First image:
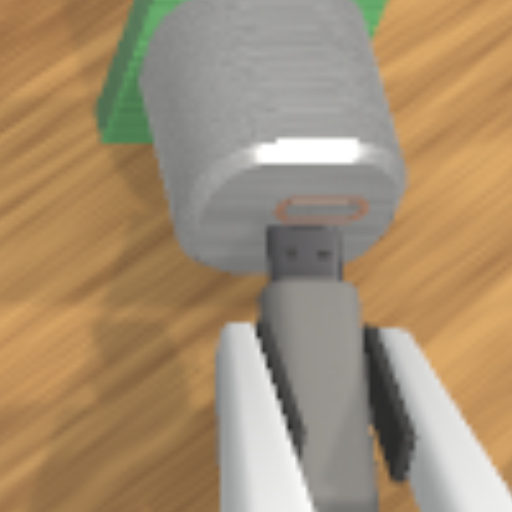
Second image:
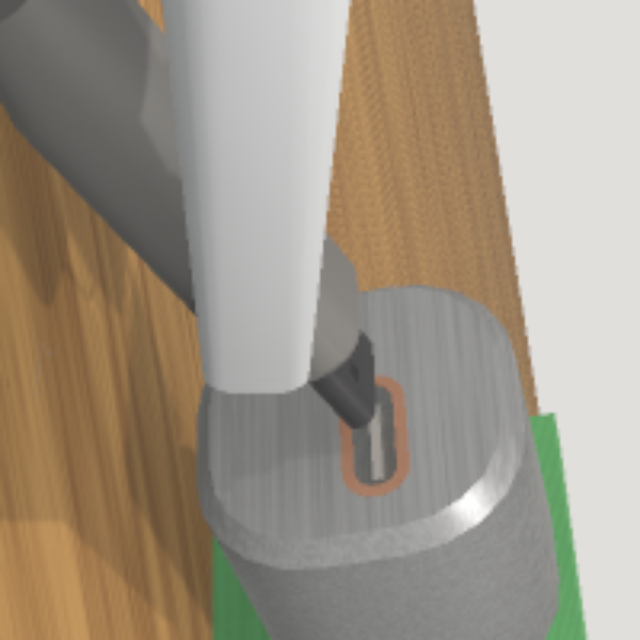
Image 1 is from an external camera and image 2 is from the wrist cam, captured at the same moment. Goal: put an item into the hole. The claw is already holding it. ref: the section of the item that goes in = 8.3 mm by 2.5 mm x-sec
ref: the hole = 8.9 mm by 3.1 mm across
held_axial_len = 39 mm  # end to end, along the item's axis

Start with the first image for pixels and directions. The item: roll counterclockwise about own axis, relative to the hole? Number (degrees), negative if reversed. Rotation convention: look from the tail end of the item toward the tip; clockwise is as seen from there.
1
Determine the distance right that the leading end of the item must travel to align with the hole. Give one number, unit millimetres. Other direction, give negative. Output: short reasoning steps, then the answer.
Tip at (301, 228), hole at (322, 209)
Gap along the axis ≈ 2.4 mm
Pushed straight in, it lands at (297, 210)
Its miss has a component of 24.4 px left
Scale that way ≈ 9.12 px/mm
Offset = 24.4 / 9.12 = 2.7 mm
Answer: 2.7
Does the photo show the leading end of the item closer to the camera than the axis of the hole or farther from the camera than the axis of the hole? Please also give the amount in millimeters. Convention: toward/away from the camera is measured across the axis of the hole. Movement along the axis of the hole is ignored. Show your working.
The first image: tip at (301, 228), hole at (322, 209)
The second image: tip at (361, 384), hole at (373, 434)
Let g be the gap along the axis, d the offset away from the first image's camera, and s the offset to the right in the first image
s ≈ -2.7 mm
In the first image it looks 1.5 mm out along the axis: 0.83 g + 0.55 d = 1.5
In the second image it looks 0.4 mm across the axis (right is positive): -0.99 d + 0.16 s = 0.4
Solving: g = 2.4 mm, d = -0.8 mm
Answer: 0.8 mm closer
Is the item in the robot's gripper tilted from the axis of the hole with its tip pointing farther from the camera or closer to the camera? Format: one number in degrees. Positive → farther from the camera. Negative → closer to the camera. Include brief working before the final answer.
If it were straight, the item would be seen about 57° from end-on
It's seen about 72° from end-on
Its tail end leans 72 - 57 = 15° farther from the camera, so its tip points closer to the camera
Answer: -15
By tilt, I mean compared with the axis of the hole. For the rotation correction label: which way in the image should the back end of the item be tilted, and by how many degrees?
Right, 9°
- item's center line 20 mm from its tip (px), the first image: (317, 406)
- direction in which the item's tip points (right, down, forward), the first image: [0.00, -0.87, 0.49]
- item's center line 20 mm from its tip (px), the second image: (203, 206)
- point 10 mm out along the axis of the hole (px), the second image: (342, 348)
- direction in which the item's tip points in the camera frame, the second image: [0.54, 0.49, 0.68]
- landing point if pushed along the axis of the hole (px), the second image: (368, 404)
